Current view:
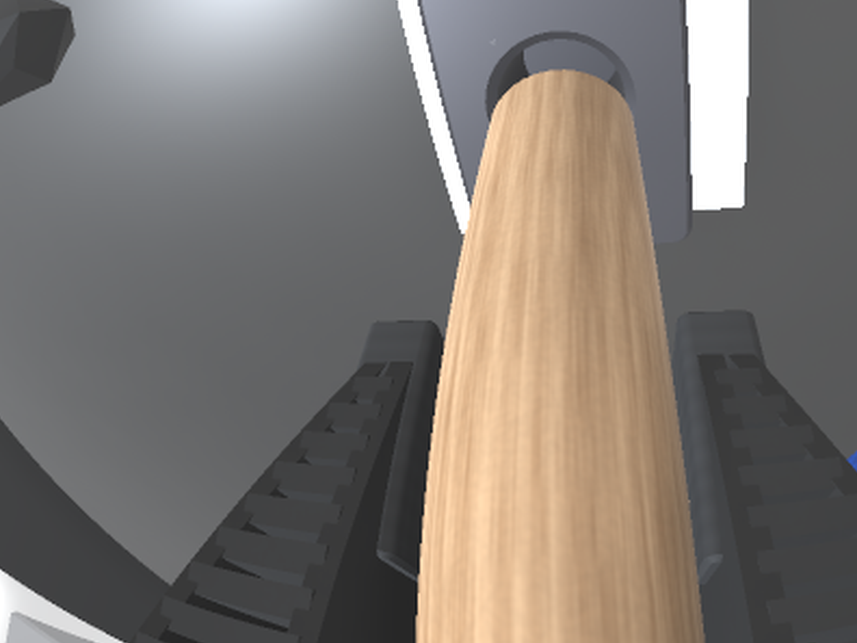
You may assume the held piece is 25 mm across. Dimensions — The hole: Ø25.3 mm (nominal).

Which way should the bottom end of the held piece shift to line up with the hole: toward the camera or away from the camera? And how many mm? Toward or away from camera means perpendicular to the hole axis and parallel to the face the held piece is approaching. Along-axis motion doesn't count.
0.9 mm toward
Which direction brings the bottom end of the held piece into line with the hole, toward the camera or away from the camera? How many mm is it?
0.9 mm toward
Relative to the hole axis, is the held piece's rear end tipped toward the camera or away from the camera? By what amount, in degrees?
8 degrees away
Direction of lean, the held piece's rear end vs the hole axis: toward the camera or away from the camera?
Away
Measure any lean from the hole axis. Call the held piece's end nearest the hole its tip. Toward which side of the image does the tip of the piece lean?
Left
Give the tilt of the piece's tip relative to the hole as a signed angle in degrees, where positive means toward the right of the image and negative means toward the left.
-4°
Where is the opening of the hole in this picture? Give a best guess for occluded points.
[560, 103]
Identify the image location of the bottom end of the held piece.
[562, 134]
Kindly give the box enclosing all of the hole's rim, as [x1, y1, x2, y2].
[495, 41, 625, 161]
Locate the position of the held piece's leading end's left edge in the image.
[490, 125]
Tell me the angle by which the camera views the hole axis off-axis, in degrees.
20
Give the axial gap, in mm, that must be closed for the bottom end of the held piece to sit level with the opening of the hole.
12.9 mm
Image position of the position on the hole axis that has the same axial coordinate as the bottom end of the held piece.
[554, 128]
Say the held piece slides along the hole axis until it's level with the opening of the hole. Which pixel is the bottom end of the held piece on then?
[566, 109]
